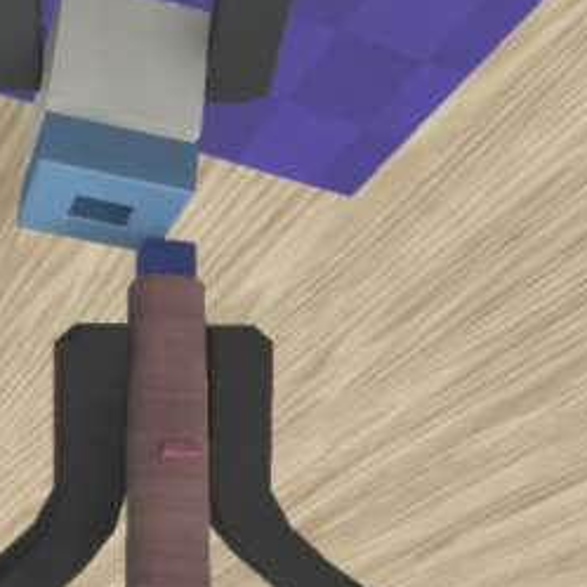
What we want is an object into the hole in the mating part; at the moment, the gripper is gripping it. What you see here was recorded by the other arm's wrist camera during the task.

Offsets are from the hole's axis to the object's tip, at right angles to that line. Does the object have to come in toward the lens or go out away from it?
in
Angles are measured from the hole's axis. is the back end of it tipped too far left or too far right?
right
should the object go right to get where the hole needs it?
no
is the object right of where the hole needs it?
yes
